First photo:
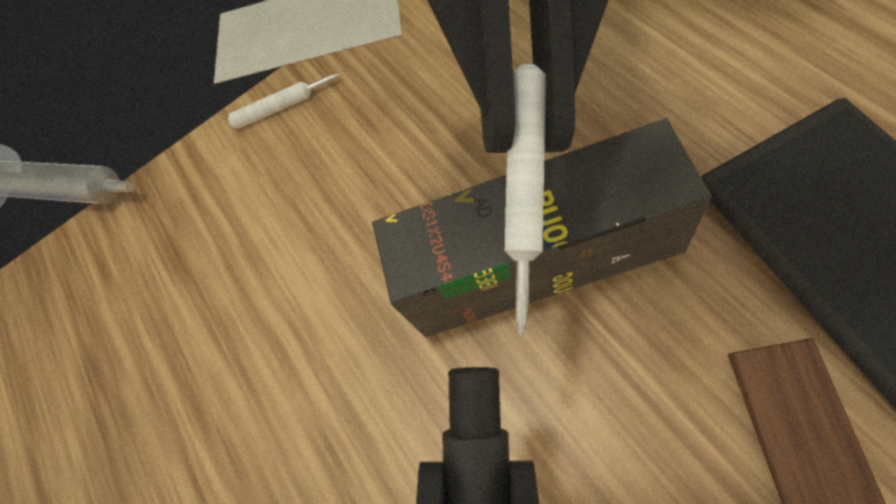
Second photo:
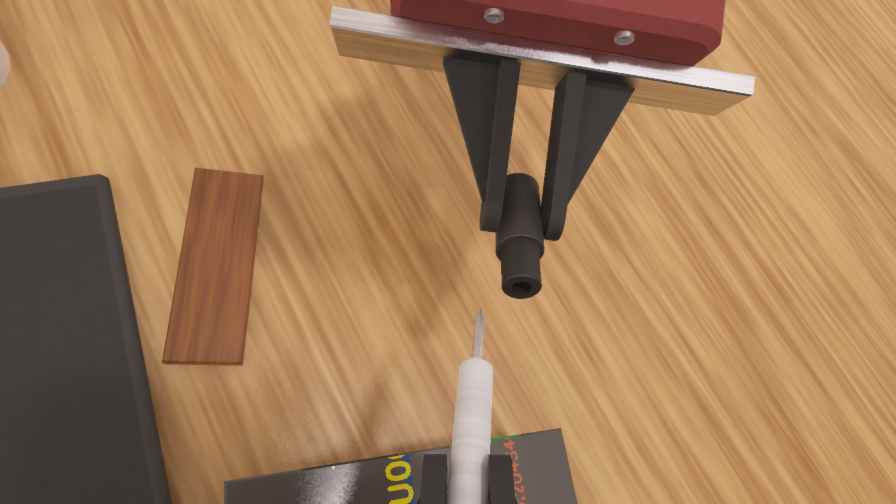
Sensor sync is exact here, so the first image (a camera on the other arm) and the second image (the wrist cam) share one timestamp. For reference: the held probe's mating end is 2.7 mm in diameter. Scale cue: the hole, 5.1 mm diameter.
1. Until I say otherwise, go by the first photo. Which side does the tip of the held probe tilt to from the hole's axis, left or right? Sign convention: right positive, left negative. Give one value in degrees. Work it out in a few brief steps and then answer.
Tip at (521, 338)
50 mm back along its center line: (526, 104)
If it were straight, that would be at (512, 110)
The difference has a component of 13.4 px right
At about 4.63 px/mm, that's 13.4 / 4.63 = 2.9 mm
Its rear end leans asin(2.9 / 50) = 3° that way, so its tip points left
So: -3
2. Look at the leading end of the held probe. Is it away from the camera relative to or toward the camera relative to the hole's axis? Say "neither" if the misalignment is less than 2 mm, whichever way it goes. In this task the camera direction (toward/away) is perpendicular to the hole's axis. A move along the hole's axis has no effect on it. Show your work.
The first photo: tip at (521, 338), hole at (473, 369)
The second photo: tip at (480, 308), hole at (521, 287)
Let g be the gap along the axis, d the offset away from the first photo's camera, and s the offset to the right in the first photo
s ≈ 10.1 mm
In the first photo it looks 6.1 mm out along the axis: 1.0 g + 0.09 d = 6.1
In the second photo it looks 4.7 mm out along the axis: 0.79 g + 0.58 d - 0.19 s = 4.7
Solving: g = 5.8 mm, d = 3.5 mm
So: Away
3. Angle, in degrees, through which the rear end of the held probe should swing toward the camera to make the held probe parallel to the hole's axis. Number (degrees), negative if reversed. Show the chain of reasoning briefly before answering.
If it were straight, the held probe would be seen about 88° from end-on
It's seen about 84° from end-on
Its rear end leans 88 - 84 = 4° toward the camera, so its tip points away from the camera
So: -4
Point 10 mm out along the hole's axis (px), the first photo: (472, 319)
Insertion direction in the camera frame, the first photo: [0.02, 0.99, -0.12]
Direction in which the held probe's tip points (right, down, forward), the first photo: [-0.03, 1.00, -0.04]
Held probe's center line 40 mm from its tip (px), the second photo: (470, 459)
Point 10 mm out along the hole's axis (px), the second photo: (523, 319)
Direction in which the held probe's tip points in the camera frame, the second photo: [0.10, -0.69, 0.72]
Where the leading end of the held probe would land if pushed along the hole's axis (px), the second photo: (480, 289)
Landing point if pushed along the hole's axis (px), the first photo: (522, 366)
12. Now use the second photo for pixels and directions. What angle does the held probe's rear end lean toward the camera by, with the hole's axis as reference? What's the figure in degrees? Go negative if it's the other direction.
5
